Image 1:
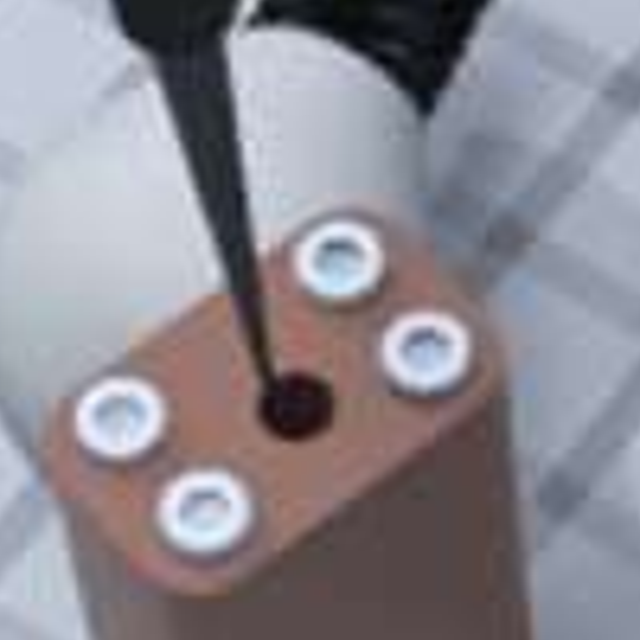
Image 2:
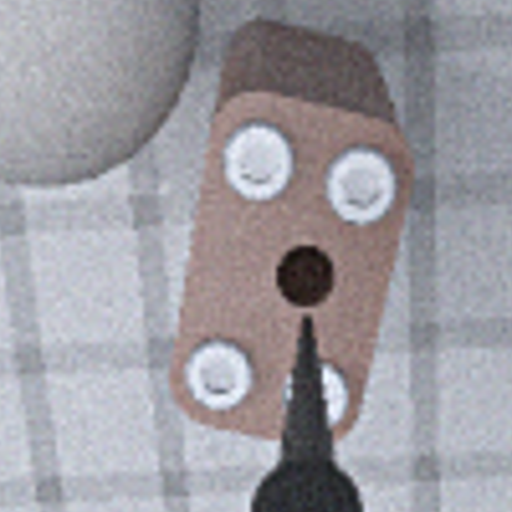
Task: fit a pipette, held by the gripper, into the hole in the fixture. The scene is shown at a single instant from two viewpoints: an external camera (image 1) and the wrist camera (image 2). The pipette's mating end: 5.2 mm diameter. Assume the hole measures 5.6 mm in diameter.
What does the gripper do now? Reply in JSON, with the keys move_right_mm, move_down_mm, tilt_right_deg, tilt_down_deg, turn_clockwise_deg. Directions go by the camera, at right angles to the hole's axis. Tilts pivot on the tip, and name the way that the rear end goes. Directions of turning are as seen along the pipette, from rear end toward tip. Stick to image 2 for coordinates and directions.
{"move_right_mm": 0.0, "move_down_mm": -2.3, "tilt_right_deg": 1, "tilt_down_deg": -2, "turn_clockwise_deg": 0}
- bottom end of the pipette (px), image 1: (267, 382)
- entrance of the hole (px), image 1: (296, 407)
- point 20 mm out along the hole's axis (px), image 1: (273, 257)
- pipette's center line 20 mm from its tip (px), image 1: (232, 234)
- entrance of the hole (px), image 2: (305, 277)
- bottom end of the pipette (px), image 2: (307, 319)
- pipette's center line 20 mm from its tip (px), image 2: (307, 388)
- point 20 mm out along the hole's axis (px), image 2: (309, 330)
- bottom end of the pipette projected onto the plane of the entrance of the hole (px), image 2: (306, 302)
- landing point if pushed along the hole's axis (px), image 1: (275, 430)

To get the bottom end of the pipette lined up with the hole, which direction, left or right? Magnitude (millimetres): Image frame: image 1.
1.7 mm right

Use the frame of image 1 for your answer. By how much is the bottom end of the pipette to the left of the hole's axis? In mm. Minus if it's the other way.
+1.7
